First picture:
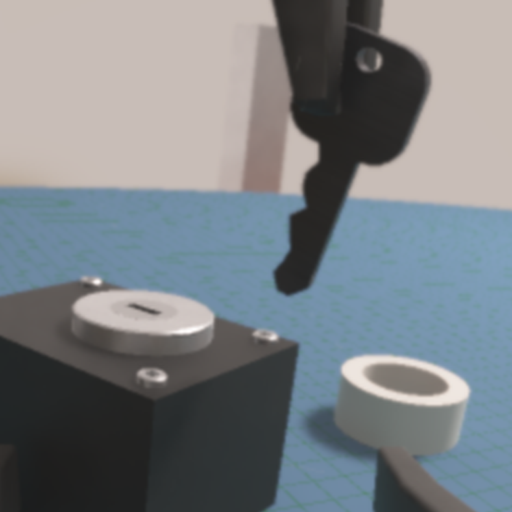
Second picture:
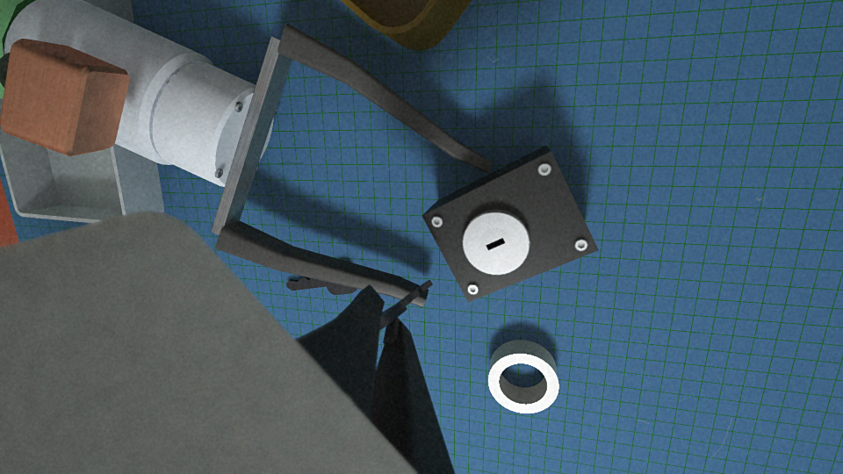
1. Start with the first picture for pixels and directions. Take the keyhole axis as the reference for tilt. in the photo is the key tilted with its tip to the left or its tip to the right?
left
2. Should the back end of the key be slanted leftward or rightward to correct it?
It should be slanted leftward.
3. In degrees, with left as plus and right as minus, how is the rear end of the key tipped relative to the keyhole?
-11°
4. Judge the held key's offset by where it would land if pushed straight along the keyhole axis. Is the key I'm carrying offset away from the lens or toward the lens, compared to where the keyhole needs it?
It's offset toward the lens.
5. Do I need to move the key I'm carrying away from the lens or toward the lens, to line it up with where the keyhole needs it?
I need to move it away from the lens.
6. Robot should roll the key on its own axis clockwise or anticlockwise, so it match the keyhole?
clockwise
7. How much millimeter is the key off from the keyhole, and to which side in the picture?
26.7 mm to the right
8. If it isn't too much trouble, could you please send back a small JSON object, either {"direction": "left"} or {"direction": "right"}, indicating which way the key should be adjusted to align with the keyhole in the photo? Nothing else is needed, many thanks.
{"direction": "left"}
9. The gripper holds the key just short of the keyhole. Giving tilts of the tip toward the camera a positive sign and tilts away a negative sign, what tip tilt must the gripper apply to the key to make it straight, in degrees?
+15°
